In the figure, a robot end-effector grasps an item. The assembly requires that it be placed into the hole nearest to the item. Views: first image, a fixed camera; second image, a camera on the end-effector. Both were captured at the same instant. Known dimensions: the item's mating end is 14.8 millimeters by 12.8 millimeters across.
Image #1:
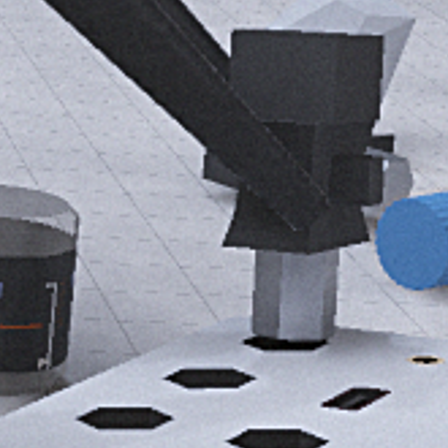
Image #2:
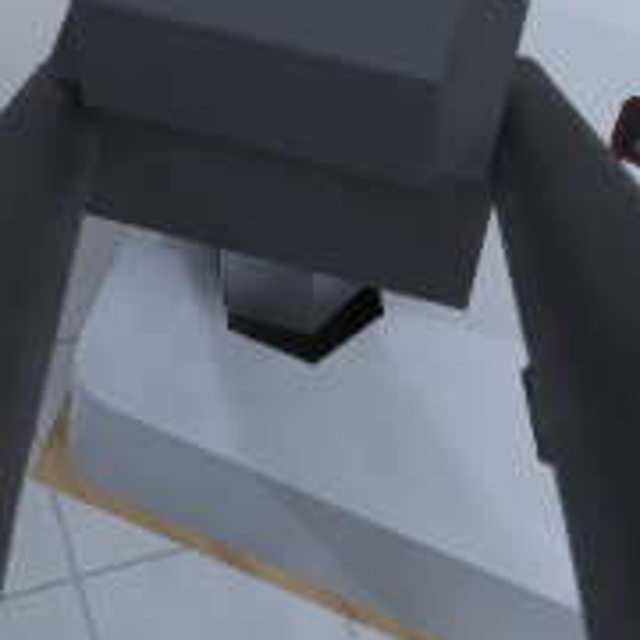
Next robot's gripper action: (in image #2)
Tilt the item's rear end 6.7° right, pivoting on its tip. Twist it 6.0° clockwise, as seen from its rear end. Shift the item 1 mm right and 1 mm closer to the camera. Then guide it straight in.
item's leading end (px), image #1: (292, 335)
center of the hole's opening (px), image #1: (285, 342)
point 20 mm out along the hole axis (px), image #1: (285, 228)
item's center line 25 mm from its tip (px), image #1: (300, 191)
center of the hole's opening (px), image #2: (300, 278)
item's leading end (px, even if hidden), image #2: (289, 260)
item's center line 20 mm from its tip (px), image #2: (289, 149)
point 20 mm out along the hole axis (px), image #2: (328, 180)
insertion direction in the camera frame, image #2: [-0.11, 0.57, 0.82]
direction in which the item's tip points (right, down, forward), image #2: [0.00, 0.61, 0.79]
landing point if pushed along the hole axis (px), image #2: (288, 264)
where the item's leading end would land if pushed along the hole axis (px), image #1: (292, 341)
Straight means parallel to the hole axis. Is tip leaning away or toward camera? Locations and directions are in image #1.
toward
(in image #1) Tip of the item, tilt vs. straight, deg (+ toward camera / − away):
6.1°
